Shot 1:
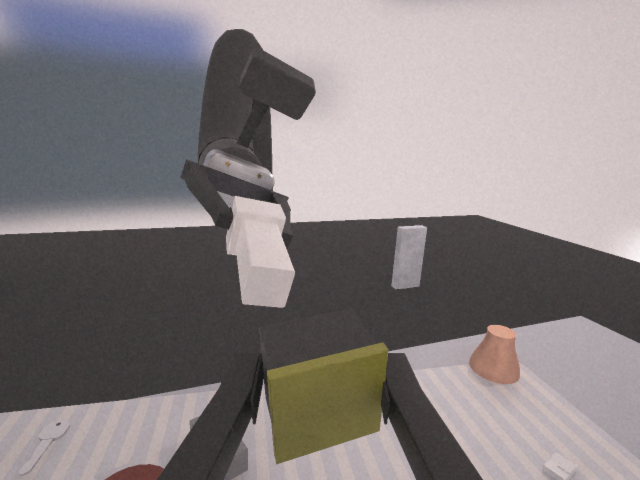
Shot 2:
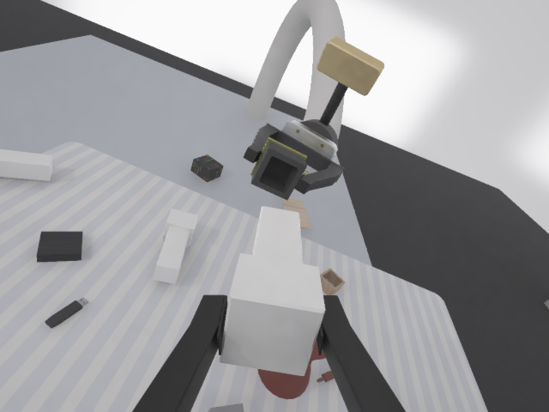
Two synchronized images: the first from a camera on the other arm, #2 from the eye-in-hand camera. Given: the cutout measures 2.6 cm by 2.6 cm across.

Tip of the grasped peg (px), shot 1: (268, 287)
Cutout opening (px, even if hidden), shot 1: (307, 353)
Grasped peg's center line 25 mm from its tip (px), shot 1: (263, 265)
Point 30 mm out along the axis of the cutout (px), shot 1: (288, 309)
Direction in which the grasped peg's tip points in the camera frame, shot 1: [0.25, 0.44, -0.86]
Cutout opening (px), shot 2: (278, 175)
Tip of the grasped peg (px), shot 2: (277, 226)
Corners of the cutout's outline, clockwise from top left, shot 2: (271, 155), (299, 168), (285, 193), (258, 181)
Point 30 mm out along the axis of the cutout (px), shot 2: (279, 189)
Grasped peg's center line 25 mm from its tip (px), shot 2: (275, 245)
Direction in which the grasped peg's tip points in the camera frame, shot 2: [0.04, -0.40, 0.92]
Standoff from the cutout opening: 67 mm
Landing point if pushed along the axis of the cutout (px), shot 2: (276, 186)
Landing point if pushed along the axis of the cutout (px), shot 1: (301, 374)
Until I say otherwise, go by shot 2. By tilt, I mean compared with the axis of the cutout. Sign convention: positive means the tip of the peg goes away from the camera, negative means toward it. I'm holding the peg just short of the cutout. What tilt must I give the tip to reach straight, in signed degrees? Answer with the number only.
-3
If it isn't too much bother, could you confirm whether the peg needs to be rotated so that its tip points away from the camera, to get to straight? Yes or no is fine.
No
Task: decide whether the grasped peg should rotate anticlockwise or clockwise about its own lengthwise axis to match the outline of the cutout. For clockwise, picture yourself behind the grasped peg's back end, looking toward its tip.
Clockwise
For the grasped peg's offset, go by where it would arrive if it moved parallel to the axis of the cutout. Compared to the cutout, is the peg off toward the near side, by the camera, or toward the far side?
Toward the far side, 10 mm.
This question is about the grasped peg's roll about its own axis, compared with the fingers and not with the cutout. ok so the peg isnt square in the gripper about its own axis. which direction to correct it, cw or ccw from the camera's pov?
ccw
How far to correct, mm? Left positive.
-3 mm
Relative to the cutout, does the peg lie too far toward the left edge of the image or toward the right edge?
It lies too far toward the left edge.
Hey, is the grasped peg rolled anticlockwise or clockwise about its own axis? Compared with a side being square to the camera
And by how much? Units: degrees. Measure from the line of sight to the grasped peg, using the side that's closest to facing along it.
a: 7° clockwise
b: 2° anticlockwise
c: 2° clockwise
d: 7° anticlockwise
a
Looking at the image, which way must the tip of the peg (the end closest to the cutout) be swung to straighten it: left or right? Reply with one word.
left
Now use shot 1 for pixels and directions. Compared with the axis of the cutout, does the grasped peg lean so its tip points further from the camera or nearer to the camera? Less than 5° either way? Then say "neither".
neither
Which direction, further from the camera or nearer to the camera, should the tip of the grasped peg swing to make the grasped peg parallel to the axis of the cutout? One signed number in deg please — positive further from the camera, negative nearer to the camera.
-1
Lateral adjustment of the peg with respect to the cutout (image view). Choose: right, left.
Right
